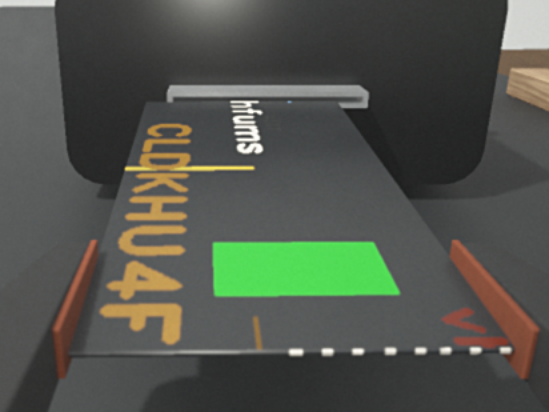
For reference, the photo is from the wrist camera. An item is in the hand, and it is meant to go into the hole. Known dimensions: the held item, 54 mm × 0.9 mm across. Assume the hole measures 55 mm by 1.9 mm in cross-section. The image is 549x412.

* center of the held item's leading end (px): (241, 102)
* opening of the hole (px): (267, 100)
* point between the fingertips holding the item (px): (273, 259)
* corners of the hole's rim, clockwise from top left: (174, 96), (361, 96), (361, 103), (174, 103)
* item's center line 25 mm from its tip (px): (249, 139)
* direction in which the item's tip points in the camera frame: [-0.01, -0.37, 0.93]
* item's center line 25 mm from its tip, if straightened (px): (248, 130)
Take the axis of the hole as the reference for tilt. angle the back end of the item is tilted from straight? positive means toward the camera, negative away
-5°
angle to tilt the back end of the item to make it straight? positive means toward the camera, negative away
+5°
